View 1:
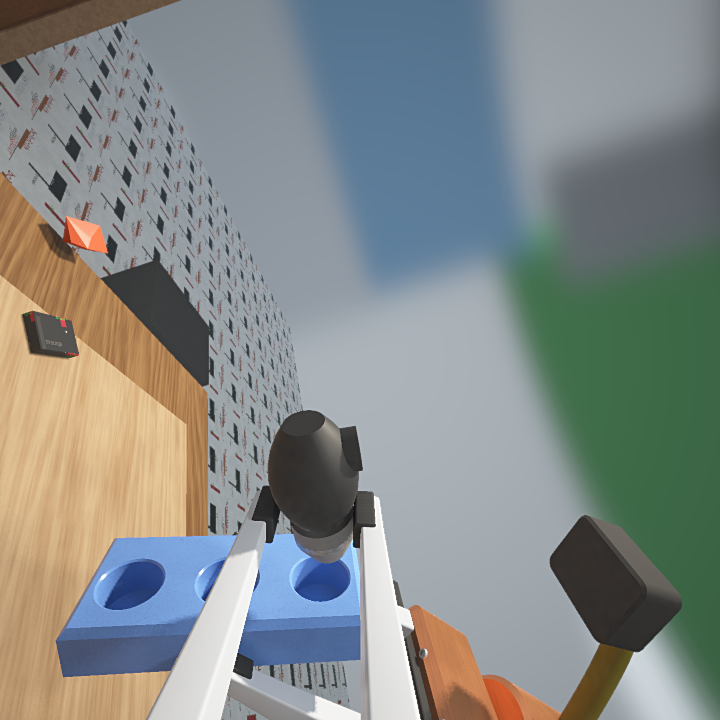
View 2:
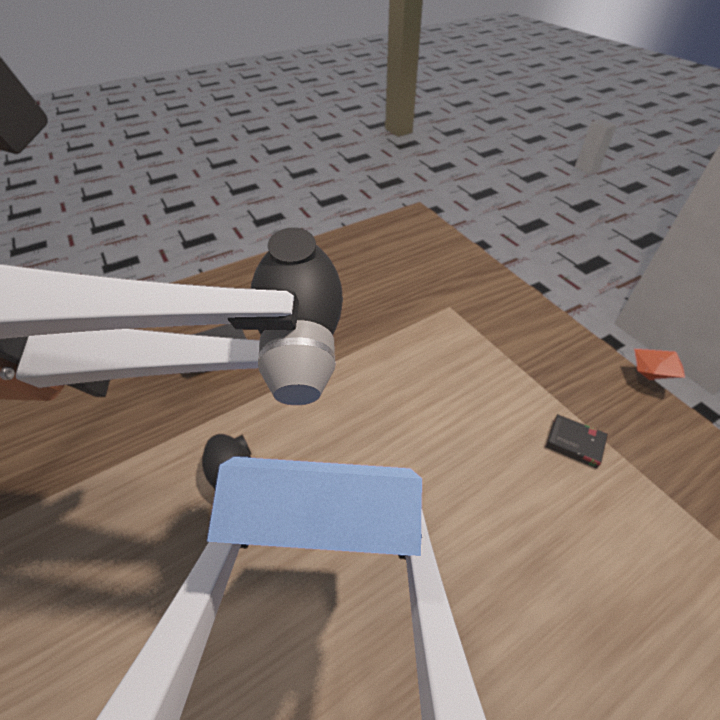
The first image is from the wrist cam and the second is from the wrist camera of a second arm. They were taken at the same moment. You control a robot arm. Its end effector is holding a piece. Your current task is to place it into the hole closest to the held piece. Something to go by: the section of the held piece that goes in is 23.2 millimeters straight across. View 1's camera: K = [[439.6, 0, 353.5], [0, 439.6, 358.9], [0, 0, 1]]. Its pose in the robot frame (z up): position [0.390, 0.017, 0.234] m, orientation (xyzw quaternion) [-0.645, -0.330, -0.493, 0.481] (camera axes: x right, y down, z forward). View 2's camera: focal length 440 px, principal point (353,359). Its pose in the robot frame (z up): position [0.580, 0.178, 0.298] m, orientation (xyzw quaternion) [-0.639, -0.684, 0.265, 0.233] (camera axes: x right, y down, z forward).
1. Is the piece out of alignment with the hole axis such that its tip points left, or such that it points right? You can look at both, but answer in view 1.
right

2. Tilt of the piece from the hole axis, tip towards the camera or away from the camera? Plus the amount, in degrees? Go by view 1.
8° away

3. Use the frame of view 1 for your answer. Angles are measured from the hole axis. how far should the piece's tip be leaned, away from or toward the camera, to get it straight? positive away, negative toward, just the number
-8°

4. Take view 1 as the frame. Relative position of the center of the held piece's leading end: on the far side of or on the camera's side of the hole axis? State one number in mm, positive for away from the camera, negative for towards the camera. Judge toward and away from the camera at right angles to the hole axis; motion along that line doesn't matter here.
-6.4

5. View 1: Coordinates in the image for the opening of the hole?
(320,576)

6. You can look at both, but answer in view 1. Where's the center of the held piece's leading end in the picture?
(329,547)

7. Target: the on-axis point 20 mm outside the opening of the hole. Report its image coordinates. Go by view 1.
(322,536)

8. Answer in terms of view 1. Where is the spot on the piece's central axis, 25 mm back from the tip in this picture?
(319,499)

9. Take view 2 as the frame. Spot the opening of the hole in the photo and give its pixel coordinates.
(313,468)

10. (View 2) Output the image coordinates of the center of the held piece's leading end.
(297,395)

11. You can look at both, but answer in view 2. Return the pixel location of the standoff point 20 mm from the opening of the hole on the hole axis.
(320,399)

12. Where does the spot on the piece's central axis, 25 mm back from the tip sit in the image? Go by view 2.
(297,325)

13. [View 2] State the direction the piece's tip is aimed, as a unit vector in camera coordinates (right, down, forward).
[0.07, 0.85, -0.52]

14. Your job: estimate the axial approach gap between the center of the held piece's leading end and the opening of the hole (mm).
20.1

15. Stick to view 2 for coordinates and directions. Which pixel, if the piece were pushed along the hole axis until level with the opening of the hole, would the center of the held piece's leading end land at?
(289,465)

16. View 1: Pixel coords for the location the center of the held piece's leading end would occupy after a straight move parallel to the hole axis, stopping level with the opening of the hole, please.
(326,589)
